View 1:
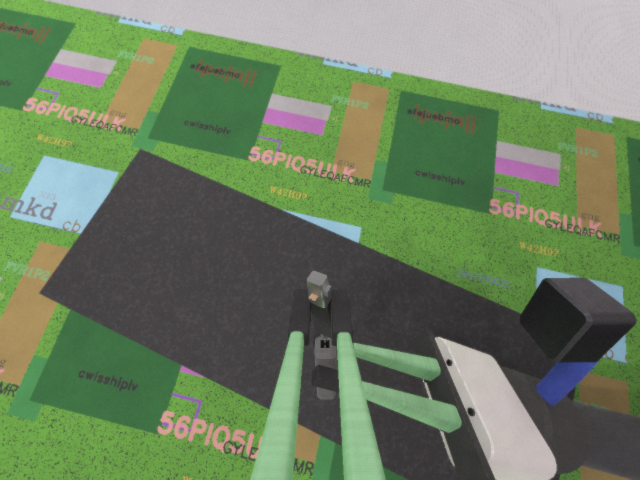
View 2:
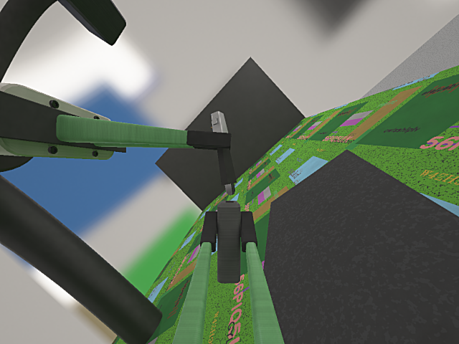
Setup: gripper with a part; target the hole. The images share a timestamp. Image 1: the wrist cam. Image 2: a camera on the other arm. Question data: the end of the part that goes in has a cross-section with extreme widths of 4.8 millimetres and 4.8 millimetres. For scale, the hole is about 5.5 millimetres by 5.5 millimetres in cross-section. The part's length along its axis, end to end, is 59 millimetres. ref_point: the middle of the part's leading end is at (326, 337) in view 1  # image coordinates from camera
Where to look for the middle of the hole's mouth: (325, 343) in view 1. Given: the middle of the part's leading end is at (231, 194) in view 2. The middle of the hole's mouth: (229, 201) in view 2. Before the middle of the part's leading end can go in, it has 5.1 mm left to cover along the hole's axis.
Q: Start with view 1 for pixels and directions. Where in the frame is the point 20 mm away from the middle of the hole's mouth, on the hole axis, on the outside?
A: (324, 323)
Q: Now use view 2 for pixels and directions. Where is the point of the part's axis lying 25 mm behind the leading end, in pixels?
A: (225, 159)
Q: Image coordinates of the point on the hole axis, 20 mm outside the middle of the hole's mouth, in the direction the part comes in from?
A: (229, 173)
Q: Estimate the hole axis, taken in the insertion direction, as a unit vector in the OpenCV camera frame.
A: [0.00, 1.00, 0.01]
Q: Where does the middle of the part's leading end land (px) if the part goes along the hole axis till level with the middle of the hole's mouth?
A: (231, 202)
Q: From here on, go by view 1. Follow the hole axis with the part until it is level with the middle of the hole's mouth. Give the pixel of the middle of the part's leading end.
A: (326, 342)
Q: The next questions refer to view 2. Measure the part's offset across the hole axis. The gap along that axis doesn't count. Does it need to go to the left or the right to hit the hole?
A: left
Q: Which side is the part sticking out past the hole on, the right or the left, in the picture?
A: right
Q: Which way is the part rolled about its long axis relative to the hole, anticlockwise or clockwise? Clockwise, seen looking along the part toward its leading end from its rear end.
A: Clockwise
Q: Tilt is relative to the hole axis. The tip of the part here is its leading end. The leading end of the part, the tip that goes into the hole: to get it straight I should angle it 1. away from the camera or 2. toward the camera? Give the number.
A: 1
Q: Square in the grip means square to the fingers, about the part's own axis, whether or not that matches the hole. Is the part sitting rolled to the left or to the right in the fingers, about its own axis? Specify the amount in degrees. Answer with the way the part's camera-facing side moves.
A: Can't tell exactly from this view: probably between 44° left and 10° left. I'd look again from closer, or from another side.
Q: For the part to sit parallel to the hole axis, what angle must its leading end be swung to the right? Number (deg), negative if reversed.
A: -10
